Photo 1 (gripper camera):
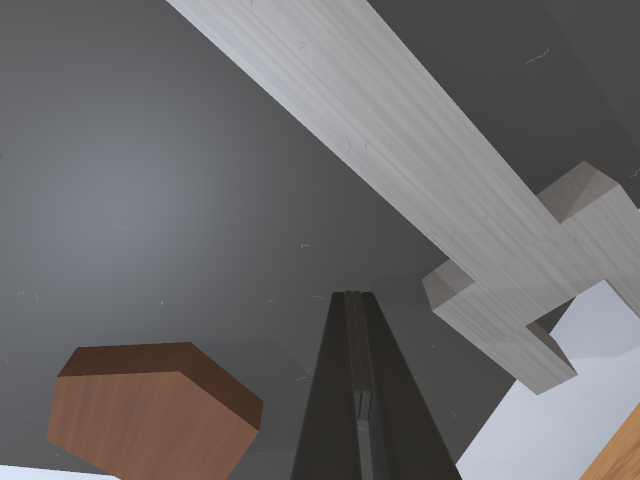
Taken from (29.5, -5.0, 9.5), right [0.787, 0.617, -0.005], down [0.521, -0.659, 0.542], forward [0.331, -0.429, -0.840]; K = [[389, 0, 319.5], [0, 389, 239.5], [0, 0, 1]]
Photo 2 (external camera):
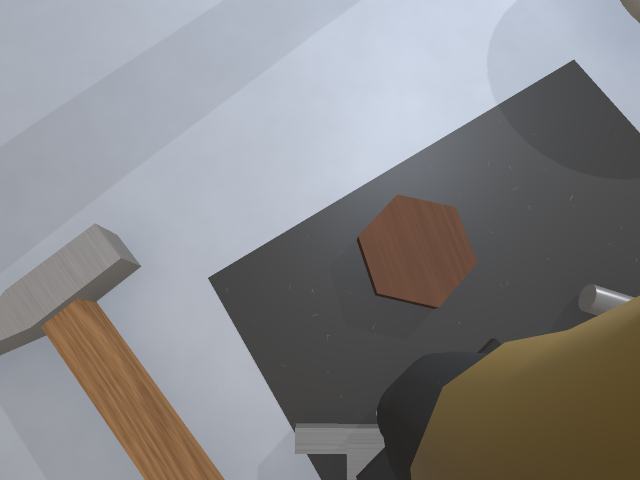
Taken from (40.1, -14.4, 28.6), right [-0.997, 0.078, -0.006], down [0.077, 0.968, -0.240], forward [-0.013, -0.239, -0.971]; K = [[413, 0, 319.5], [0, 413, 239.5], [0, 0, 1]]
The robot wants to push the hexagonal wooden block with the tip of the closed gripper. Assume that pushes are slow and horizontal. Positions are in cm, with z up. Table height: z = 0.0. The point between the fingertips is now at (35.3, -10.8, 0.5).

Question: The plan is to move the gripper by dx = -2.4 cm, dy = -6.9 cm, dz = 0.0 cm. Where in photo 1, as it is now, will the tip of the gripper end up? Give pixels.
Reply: (176, 385)

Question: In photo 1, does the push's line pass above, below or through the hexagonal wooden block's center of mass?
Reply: Above it

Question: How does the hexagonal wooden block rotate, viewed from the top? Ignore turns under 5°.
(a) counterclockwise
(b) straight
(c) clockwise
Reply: a

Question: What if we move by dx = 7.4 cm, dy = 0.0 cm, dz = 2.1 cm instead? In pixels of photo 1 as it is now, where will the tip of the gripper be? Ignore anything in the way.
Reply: (528, 454)

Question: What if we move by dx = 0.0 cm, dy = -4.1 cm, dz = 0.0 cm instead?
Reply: (275, 372)

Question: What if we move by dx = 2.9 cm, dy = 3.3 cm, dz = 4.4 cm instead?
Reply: (582, 421)

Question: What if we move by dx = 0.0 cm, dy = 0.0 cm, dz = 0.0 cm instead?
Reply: (352, 304)

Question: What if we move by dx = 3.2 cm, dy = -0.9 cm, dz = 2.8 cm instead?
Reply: (424, 443)
